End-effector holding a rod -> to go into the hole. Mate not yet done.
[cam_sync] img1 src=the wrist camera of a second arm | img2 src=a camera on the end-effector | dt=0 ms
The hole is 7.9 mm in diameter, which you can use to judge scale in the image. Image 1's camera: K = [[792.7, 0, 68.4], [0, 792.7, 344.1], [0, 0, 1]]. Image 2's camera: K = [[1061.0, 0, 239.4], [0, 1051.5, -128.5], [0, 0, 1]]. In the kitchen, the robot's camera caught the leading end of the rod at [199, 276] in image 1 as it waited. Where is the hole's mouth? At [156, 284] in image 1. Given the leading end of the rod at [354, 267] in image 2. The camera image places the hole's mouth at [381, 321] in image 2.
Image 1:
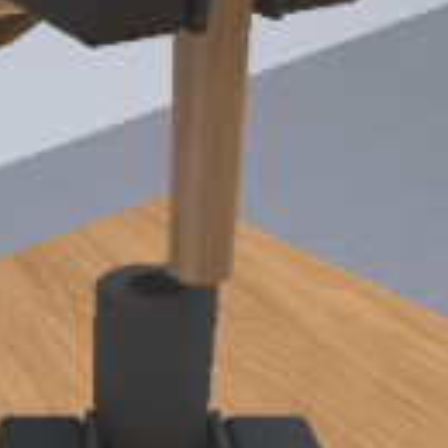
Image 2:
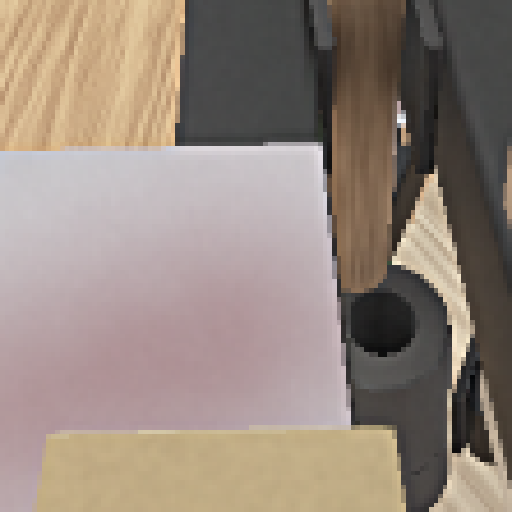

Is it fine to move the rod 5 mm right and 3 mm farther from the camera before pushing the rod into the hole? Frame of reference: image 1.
No. That move goes the wrong way. Tilt the rod's back end 5.2° farther from the camera, pivoting on its tip. Shift the rod 5 mm left and 3 mm farther from the camera. Then guide it straight in.

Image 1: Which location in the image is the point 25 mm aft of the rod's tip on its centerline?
[210, 56]

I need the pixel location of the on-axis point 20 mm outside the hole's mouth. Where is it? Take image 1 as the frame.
[165, 119]

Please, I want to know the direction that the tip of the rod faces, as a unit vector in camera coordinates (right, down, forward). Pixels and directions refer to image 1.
[0.04, 0.85, 0.53]

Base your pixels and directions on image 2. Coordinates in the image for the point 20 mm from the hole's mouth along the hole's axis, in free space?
[374, 217]

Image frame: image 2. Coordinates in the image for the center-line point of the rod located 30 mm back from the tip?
[361, 83]

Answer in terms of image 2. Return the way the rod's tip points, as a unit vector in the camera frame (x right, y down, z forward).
[0.04, 0.83, 0.56]

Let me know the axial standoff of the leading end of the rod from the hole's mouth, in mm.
3 mm

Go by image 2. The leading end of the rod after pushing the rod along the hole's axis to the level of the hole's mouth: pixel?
[355, 279]

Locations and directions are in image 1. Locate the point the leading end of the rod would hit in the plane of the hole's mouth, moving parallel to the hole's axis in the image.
[198, 296]

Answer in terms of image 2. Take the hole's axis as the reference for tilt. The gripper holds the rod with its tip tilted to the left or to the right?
The tip is tilted to the left.

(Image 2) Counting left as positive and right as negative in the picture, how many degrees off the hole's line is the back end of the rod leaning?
-4.4°
